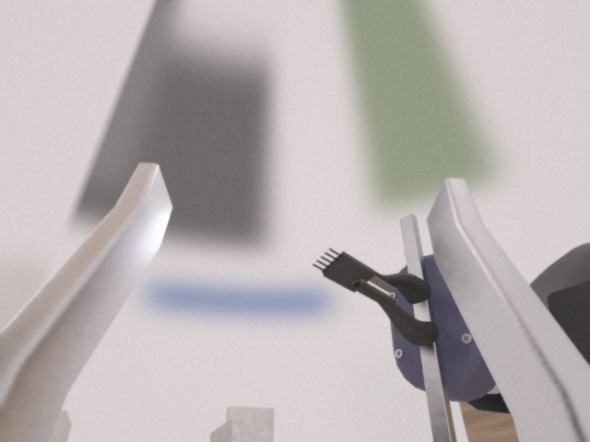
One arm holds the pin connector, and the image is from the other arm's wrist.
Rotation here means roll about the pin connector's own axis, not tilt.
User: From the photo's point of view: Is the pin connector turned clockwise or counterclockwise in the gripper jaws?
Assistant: counterclockwise
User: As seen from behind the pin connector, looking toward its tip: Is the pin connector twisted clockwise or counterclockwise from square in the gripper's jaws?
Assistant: clockwise
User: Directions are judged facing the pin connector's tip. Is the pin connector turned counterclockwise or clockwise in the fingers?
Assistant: counterclockwise
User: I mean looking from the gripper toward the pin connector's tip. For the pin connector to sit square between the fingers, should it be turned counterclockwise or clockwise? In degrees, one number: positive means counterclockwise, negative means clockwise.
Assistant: +22
